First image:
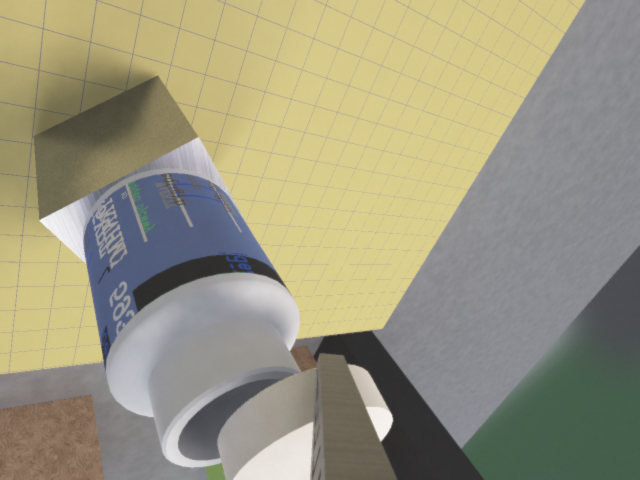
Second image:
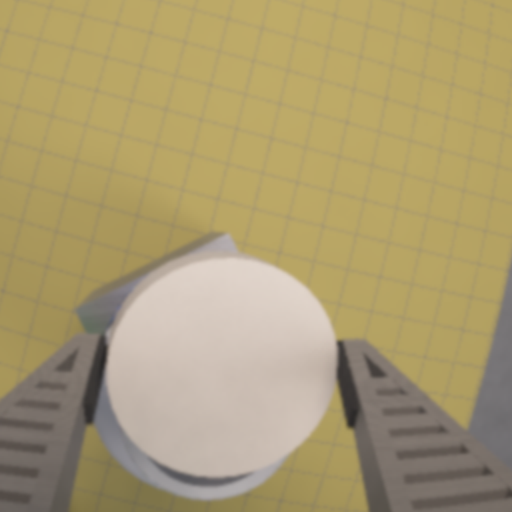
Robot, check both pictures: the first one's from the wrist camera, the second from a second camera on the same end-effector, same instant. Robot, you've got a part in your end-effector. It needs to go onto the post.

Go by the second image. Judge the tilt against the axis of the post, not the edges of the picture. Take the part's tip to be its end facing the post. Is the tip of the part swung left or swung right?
It's swung left.

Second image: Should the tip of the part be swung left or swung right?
It should be swung right.

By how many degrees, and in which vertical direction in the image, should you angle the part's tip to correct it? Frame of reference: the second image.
5° down

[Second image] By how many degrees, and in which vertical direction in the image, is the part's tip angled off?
5° up

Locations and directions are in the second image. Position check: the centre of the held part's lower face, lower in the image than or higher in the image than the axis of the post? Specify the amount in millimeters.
Higher, 16.4 mm

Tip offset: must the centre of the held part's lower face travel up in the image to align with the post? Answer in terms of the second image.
No
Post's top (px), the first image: x=240, y=420
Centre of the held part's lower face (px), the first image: x=298, y=414
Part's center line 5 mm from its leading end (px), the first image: x=304, y=430
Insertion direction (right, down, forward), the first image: [-0.47, -0.58, 0.67]
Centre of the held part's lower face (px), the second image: x=215, y=355
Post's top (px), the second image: x=210, y=419
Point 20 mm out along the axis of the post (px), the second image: x=218, y=448
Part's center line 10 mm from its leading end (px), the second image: x=223, y=368
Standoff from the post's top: 4.1 mm
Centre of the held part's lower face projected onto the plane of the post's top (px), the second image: x=214, y=352
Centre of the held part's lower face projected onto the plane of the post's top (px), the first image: x=292, y=402
